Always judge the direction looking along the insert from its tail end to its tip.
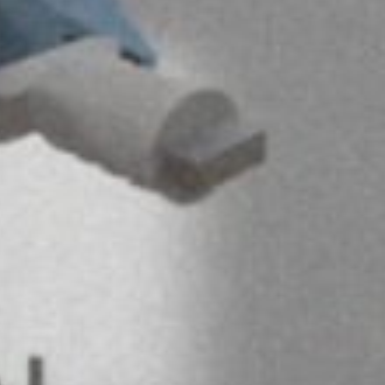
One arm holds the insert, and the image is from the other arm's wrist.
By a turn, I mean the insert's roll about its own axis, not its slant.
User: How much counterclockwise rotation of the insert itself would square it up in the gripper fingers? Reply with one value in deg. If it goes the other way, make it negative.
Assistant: 16
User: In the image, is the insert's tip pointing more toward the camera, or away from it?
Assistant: toward
